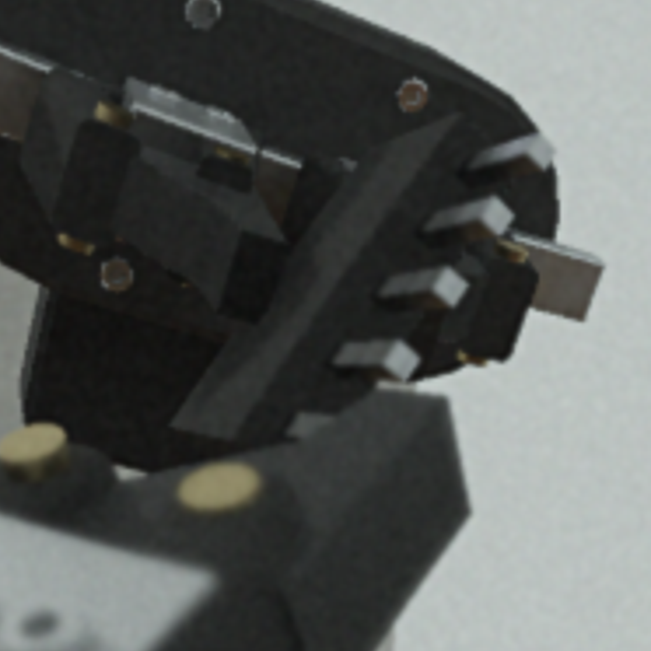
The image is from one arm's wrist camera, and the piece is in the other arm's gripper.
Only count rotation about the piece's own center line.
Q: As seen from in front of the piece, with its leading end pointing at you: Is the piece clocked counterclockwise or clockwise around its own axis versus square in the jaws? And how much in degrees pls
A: 25° clockwise

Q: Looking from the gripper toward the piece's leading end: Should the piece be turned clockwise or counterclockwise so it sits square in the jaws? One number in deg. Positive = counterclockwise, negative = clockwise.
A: -25
